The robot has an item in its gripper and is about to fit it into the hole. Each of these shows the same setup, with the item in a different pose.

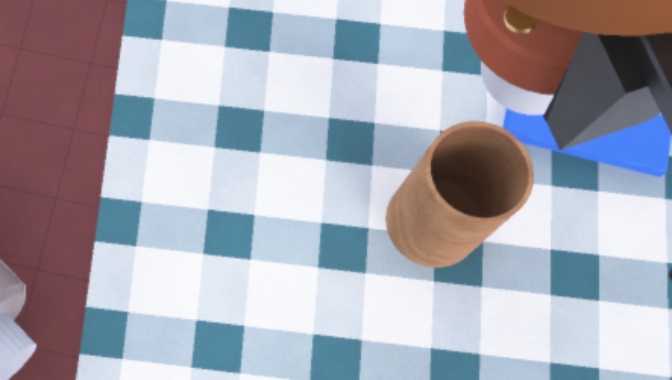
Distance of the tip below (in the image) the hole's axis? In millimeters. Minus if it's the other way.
-6.6
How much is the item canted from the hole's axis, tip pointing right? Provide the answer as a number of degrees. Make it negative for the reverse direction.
11.0
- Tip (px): (533, 67)

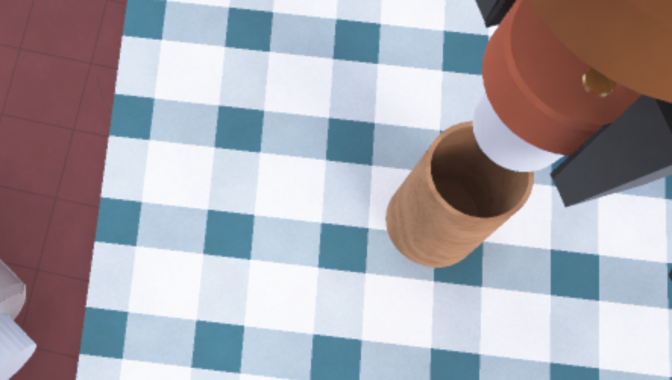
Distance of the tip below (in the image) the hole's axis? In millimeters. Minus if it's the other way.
0.0
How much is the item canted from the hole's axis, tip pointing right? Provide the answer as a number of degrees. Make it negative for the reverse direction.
0.0
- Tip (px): (520, 127)

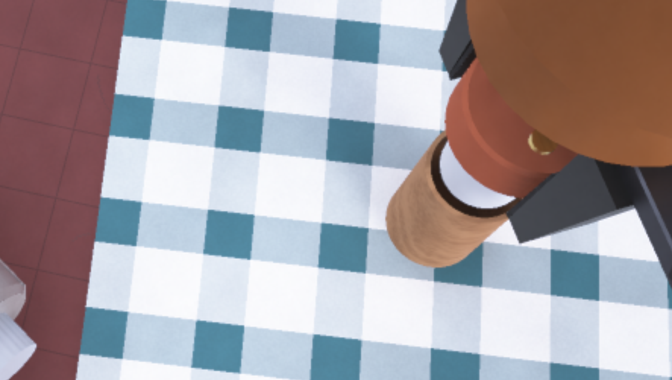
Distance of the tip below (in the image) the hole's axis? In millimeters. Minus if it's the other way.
0.1
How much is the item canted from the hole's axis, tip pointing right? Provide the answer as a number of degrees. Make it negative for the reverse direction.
0.0
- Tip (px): (482, 167)

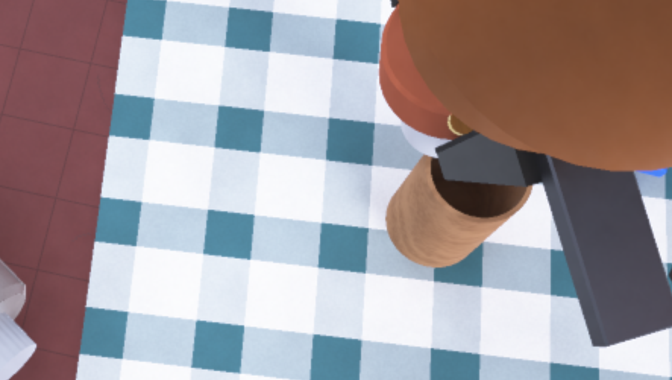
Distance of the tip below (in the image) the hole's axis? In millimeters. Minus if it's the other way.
-13.3
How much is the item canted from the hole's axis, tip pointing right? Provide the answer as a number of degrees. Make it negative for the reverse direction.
10.6
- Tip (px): (443, 119)

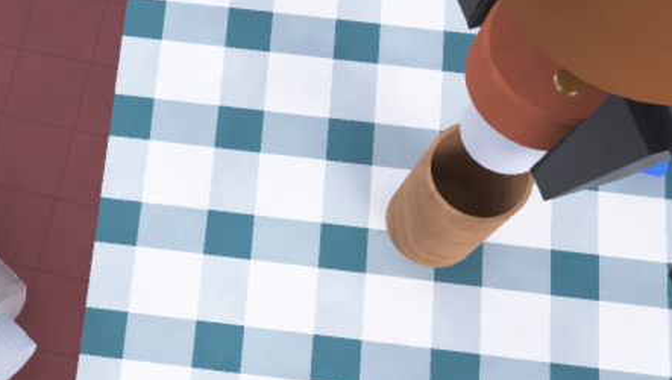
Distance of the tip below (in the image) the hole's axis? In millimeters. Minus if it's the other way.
-2.6
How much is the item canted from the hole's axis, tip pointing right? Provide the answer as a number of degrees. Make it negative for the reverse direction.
1.0
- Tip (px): (506, 132)

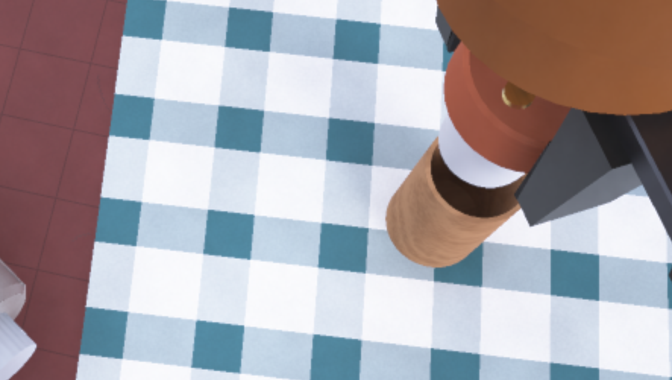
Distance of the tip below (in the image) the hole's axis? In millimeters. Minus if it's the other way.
3.1
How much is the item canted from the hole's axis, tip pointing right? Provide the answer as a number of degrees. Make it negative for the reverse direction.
0.0
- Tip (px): (485, 143)

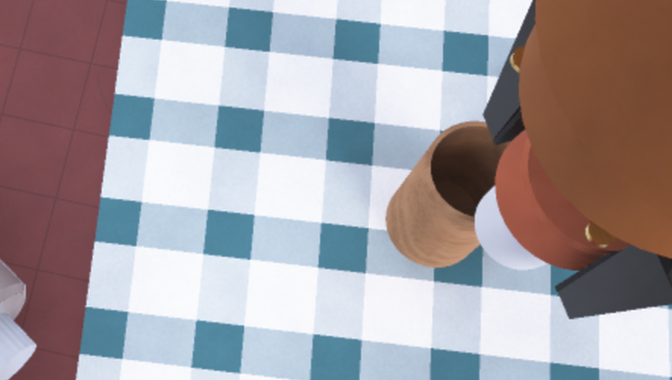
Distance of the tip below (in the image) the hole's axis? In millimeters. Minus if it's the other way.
17.1
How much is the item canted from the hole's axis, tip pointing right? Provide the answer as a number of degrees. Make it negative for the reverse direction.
-4.9
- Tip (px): (517, 226)
